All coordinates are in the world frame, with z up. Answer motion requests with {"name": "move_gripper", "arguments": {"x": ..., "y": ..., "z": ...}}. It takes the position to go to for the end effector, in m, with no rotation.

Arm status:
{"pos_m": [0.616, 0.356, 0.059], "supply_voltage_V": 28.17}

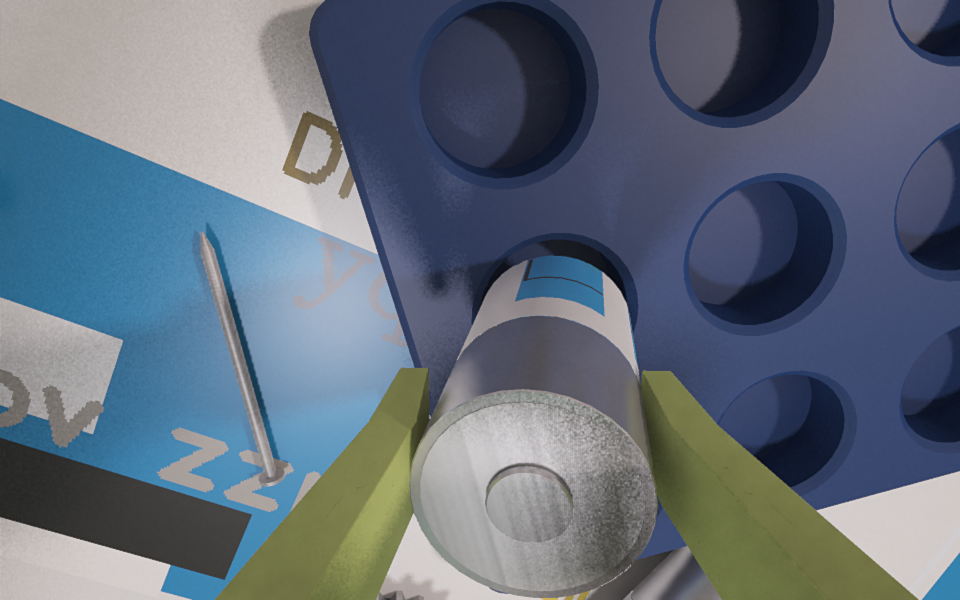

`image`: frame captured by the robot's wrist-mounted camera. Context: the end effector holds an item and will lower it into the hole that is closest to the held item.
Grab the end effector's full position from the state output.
[0.616, 0.356, 0.059]
